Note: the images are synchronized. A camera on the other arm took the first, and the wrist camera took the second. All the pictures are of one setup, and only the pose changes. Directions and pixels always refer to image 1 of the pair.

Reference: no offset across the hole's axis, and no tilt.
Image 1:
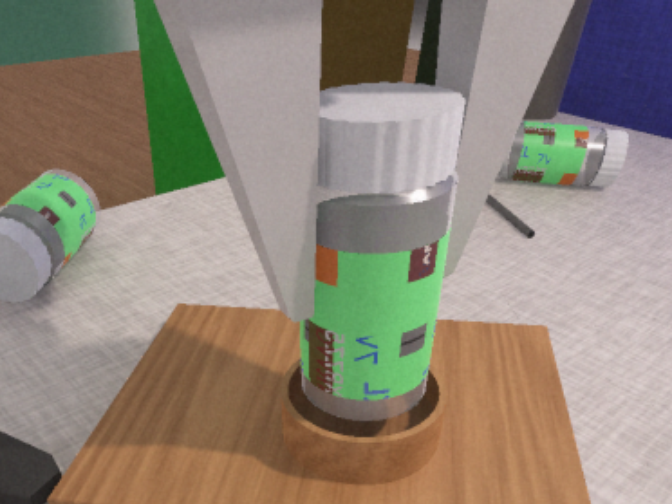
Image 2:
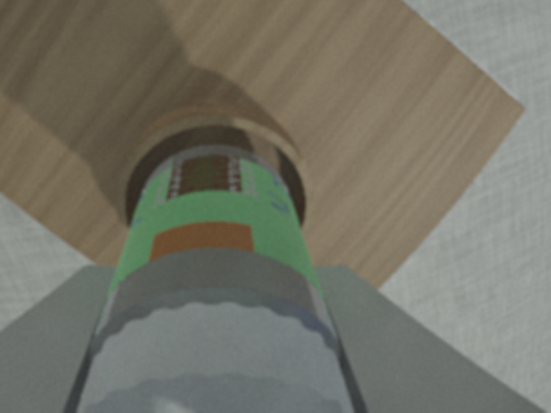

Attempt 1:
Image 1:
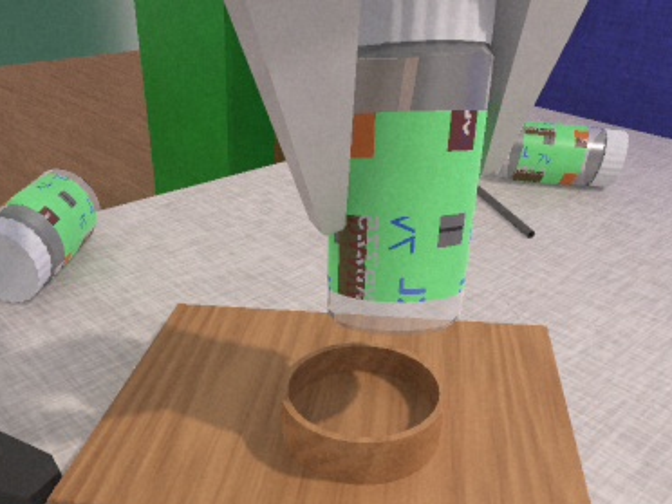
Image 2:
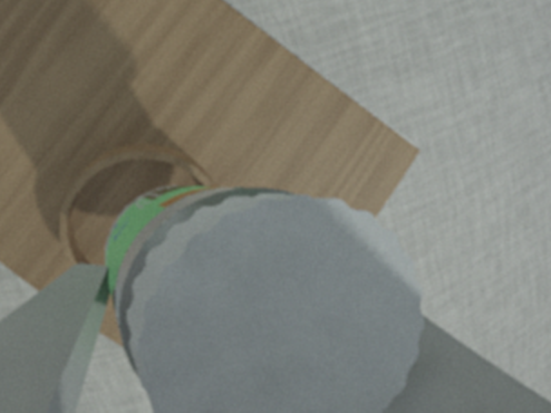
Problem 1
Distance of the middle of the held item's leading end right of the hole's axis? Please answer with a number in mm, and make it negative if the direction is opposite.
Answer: 6.2
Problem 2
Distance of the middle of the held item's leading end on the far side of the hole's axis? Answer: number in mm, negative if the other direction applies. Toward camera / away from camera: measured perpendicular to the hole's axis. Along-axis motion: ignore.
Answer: 4.9
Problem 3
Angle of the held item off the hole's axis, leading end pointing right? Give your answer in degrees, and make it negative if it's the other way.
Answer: 1
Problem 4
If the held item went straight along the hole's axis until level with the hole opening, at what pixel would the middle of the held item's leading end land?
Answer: [386, 378]
